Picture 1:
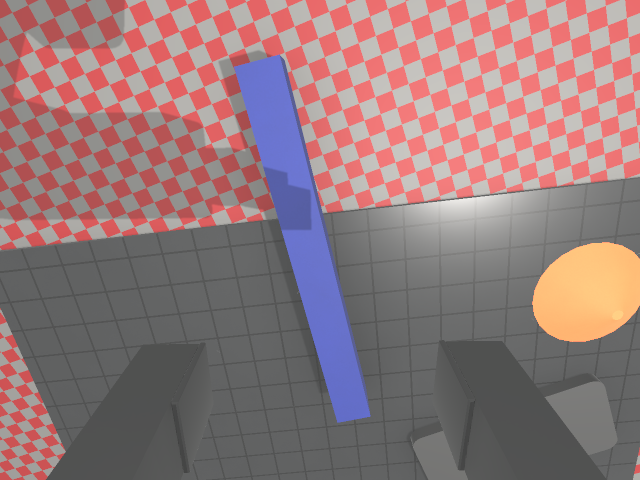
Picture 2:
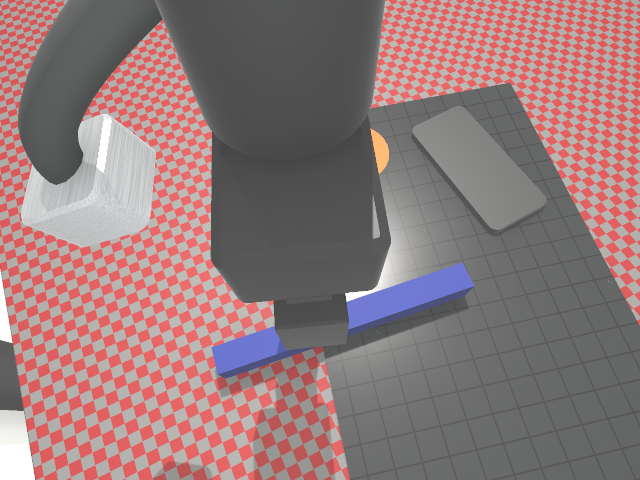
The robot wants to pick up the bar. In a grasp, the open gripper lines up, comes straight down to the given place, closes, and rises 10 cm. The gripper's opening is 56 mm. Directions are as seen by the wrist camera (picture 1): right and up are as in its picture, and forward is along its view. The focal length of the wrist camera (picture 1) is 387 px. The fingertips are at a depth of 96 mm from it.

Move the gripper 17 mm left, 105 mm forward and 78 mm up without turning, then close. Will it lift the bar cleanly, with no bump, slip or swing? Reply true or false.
true

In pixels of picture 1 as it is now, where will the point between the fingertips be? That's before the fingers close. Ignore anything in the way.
(287, 154)

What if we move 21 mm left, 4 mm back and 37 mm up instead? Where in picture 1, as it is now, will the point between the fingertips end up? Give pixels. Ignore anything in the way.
(234, 222)

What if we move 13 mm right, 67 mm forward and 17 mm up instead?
(352, 277)

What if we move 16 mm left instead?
(257, 372)

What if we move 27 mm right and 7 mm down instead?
(432, 399)

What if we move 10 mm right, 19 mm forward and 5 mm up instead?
(354, 333)
